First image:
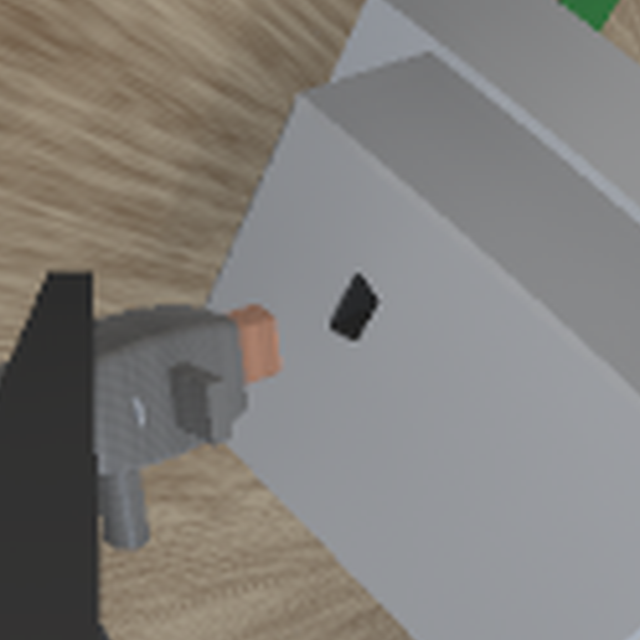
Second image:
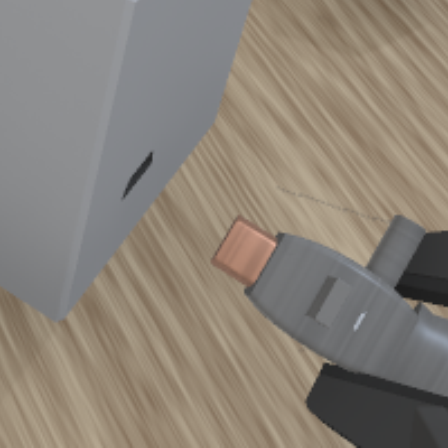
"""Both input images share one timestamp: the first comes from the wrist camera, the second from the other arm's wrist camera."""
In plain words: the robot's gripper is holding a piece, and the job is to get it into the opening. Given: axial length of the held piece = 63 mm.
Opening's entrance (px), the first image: [354, 310]
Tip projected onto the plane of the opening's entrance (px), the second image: [132, 184]
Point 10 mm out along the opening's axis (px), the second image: [196, 207]
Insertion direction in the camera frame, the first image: [0.72, -0.37, 0.58]
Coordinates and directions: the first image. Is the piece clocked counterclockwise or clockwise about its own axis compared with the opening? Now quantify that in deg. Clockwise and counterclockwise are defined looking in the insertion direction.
Counterclockwise, 36 degrees
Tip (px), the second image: [224, 238]
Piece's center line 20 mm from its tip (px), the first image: [115, 394]
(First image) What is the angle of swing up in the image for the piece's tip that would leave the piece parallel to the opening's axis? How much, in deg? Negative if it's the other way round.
7
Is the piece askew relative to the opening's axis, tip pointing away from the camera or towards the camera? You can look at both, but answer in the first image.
Towards
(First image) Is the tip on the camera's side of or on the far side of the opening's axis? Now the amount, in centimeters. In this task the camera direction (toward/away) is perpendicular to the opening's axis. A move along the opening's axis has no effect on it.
Camera's side, 0.1 cm
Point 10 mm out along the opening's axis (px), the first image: [302, 338]
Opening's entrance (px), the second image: [138, 173]
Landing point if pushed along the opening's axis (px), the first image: [355, 296]
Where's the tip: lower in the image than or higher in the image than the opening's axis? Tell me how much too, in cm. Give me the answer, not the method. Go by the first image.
Higher, 0.1 cm
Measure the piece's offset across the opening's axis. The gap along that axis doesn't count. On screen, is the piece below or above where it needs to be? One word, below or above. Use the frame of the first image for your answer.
above
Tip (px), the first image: [269, 341]
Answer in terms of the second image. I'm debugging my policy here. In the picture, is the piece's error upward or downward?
Downward
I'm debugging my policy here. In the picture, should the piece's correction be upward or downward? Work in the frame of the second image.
Upward
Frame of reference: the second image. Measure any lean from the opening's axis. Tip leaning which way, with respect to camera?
Toward the camera.
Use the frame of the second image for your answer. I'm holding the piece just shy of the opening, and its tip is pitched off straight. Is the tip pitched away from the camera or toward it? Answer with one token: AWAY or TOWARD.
TOWARD
